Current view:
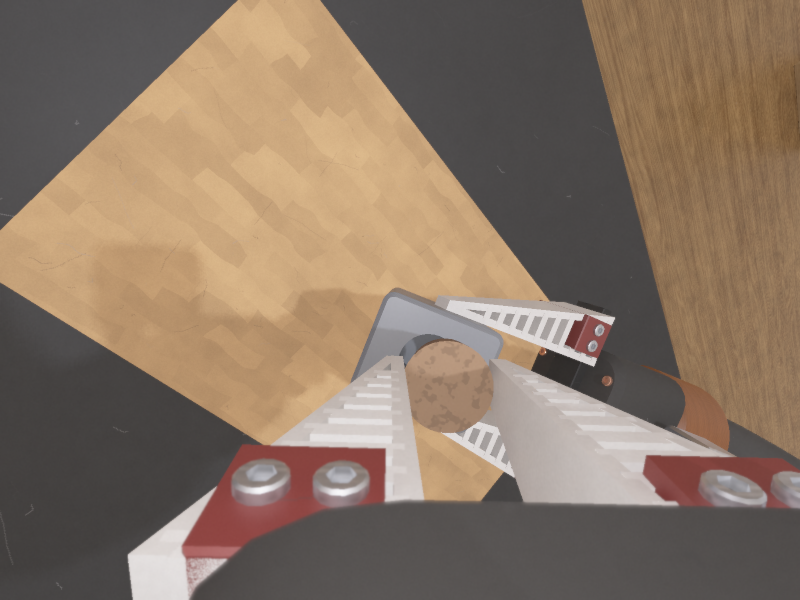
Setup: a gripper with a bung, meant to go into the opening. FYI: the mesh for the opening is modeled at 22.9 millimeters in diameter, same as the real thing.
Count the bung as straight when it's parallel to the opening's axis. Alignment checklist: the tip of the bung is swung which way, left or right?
right

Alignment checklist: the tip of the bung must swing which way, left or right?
left

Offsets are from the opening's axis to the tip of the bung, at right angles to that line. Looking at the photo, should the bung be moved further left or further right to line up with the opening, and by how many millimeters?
Further left, 4.1 mm

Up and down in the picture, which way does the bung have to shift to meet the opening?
Down

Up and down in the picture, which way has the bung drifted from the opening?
Up

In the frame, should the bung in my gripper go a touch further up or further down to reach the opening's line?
down

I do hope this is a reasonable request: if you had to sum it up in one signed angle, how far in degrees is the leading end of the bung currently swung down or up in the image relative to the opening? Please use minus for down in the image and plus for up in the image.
-4°

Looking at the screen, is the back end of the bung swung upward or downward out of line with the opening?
upward
